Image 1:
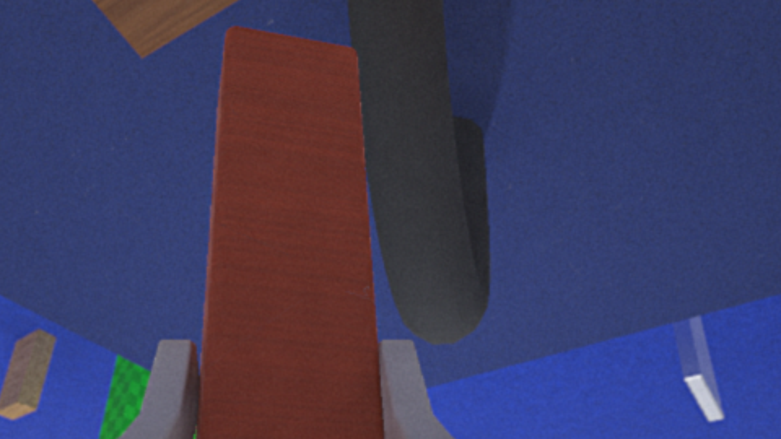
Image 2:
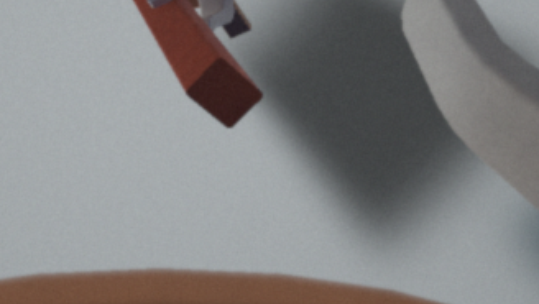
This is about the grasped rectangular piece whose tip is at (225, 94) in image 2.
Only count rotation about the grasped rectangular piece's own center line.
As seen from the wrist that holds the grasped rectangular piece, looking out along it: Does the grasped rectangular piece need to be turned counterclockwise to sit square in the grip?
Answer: Yes
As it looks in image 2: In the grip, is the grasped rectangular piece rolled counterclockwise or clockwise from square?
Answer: Counterclockwise
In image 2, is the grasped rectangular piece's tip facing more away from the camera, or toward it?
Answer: Toward
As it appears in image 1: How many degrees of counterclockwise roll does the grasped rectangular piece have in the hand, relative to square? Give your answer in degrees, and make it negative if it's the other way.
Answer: -11
